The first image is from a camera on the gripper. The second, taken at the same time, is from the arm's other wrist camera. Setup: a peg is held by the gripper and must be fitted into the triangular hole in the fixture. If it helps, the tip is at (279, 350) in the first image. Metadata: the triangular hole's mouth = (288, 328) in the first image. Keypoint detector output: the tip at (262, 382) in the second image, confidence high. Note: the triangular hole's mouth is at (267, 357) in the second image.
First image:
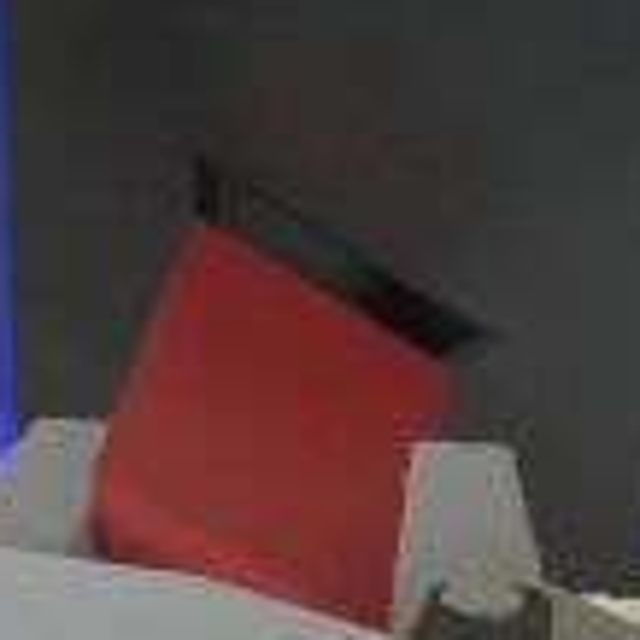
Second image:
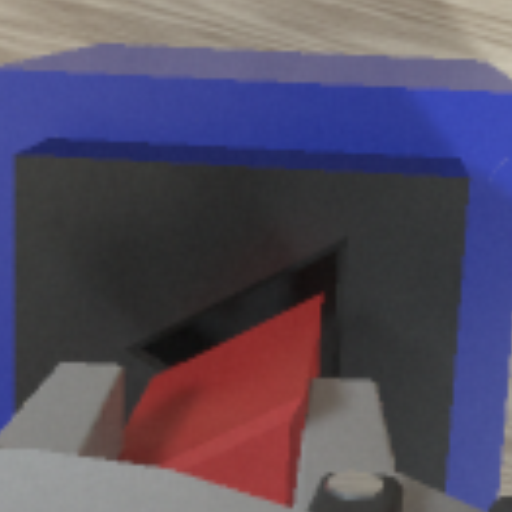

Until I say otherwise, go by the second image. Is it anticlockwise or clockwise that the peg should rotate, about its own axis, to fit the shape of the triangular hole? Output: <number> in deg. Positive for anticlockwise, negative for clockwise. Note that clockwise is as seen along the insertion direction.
0.0
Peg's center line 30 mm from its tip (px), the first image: (234, 518)
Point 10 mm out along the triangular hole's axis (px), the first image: (276, 375)
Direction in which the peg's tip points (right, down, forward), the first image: [0.10, -0.42, 0.90]
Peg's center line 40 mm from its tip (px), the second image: (233, 487)
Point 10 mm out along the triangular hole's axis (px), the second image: (261, 377)
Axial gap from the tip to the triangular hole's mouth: 7.6 mm
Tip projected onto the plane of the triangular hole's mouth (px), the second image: (266, 367)
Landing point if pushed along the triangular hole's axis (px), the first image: (289, 315)
